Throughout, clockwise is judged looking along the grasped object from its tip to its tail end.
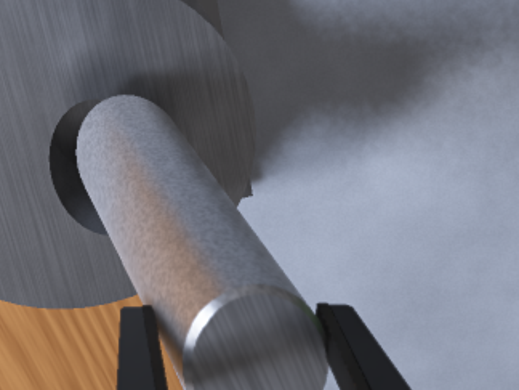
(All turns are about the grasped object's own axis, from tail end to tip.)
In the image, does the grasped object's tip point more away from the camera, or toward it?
away

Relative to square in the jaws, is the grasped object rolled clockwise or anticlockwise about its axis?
clockwise
